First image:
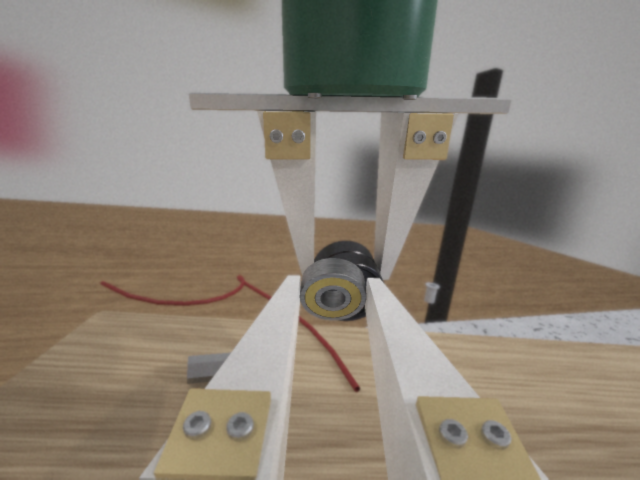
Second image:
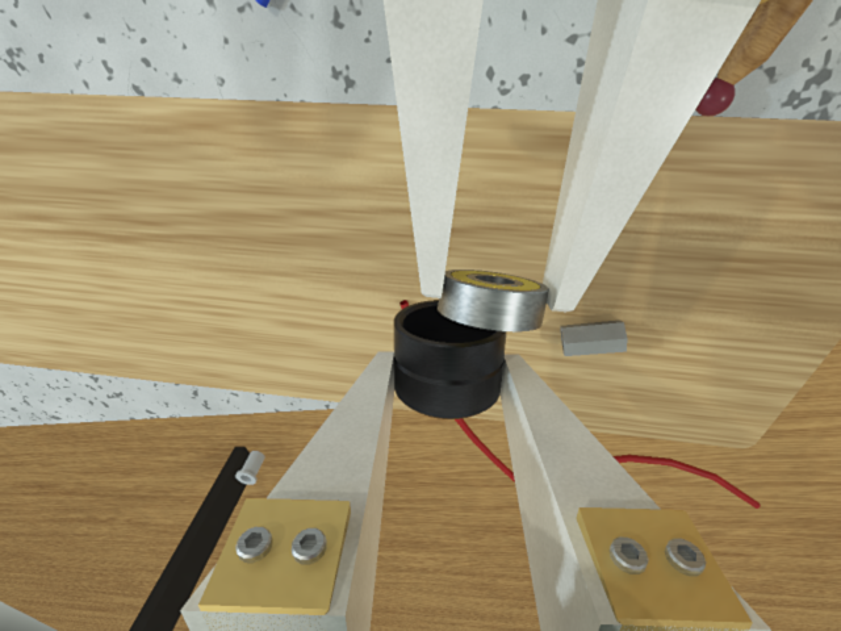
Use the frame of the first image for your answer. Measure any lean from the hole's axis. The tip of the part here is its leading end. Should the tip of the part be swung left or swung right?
It should be swung left.
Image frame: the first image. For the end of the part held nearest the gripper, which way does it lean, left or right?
left
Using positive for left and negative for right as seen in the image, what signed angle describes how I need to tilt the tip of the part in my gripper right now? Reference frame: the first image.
8°
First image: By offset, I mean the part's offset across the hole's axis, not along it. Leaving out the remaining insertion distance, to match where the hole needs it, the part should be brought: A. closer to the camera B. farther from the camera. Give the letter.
B
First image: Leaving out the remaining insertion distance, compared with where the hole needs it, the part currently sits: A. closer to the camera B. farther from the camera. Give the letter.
A
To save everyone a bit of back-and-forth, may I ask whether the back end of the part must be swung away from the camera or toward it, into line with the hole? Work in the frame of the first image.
Toward
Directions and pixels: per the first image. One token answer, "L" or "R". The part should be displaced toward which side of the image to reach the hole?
R
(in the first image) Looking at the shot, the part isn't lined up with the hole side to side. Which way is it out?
Left
